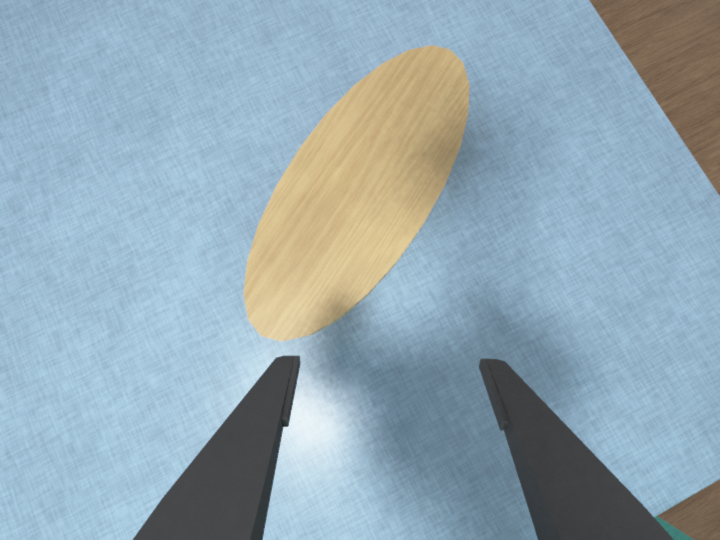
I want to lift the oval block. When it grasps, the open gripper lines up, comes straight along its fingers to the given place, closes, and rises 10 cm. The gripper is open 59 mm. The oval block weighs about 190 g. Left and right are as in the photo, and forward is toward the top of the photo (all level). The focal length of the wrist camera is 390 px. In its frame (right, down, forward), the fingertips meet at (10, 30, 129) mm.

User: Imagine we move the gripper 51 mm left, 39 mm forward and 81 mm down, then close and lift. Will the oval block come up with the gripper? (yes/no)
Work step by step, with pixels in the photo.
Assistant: Open fingertips: (231, 274) and (339, 276)
Their height above the table: 32 mm
Way in: clear.
Between the pads: nothing. They close 12 mm short of it.
Answer: no

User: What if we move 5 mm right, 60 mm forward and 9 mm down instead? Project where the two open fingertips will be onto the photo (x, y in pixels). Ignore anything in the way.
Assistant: (319, 192) and (477, 194)

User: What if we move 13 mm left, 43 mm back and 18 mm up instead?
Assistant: (239, 528) and (458, 531)
